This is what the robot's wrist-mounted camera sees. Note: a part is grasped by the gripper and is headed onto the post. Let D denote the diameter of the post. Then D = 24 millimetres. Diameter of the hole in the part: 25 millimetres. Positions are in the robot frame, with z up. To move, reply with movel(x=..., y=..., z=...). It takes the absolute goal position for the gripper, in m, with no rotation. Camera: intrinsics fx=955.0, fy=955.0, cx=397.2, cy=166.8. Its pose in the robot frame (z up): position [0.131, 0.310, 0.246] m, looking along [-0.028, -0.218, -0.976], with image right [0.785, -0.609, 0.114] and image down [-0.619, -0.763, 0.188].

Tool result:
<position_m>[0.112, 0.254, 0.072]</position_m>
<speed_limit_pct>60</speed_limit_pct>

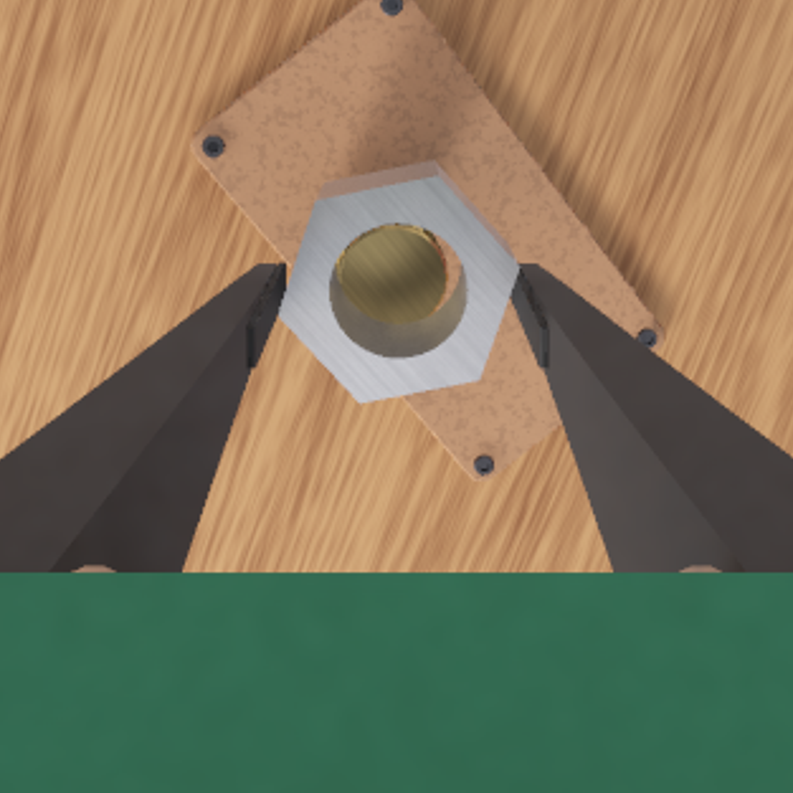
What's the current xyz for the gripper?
[0.112, 0.254, 0.072]
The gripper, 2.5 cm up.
movel(x=0.112, y=0.254, z=0.097)
